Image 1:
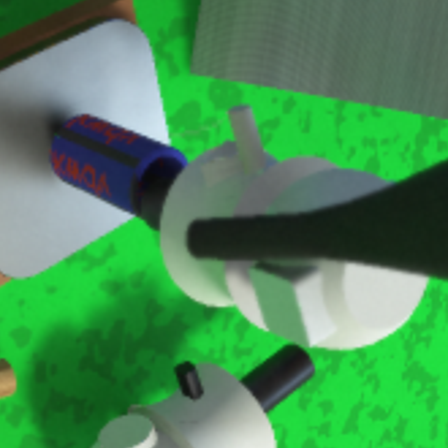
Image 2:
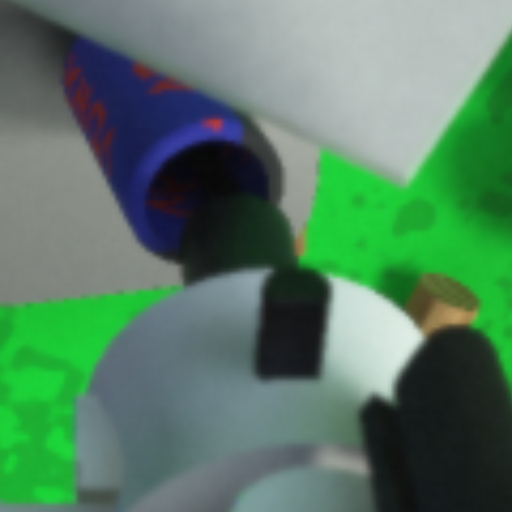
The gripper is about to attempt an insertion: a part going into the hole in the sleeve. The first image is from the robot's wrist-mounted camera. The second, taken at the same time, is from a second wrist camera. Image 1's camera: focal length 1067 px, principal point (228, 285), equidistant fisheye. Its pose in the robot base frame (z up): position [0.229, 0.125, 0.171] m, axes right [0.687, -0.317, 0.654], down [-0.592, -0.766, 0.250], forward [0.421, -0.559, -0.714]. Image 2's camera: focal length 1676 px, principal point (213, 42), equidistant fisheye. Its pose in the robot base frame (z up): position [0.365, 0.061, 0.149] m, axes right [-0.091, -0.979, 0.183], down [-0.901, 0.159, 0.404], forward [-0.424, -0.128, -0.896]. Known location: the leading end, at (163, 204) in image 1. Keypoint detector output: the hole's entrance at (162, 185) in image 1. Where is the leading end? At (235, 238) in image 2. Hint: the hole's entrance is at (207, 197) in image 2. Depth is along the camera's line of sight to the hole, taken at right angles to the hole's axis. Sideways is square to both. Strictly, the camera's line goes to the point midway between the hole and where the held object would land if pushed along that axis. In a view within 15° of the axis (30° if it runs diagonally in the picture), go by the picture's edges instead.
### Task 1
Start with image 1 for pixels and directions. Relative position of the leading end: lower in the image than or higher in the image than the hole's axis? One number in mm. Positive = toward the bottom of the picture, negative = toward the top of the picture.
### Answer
2.7
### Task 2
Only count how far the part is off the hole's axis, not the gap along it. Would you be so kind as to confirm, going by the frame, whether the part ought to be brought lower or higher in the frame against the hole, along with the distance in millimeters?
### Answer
Higher, 2.7 mm
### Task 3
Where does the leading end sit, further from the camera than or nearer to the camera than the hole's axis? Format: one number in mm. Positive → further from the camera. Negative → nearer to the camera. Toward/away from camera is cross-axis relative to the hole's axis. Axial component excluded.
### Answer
-0.6
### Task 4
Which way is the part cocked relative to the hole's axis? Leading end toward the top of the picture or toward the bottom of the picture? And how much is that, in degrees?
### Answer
Down, 4 degrees
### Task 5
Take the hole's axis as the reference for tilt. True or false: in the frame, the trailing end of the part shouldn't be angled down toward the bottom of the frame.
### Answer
False
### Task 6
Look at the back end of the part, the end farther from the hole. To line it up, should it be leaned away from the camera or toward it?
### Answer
Away
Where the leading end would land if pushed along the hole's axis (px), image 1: (152, 199)
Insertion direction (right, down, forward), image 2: [-0.29, -0.40, 0.87]
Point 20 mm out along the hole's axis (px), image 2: (296, 341)
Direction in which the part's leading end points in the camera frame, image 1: [-0.55, -0.21, 0.81]
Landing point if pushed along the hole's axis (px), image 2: (225, 221)
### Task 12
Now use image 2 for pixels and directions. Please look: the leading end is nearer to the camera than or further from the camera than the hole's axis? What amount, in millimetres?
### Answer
Further, 2.7 mm
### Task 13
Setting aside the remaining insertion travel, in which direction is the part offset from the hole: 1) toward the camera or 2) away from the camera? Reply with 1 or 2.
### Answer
2
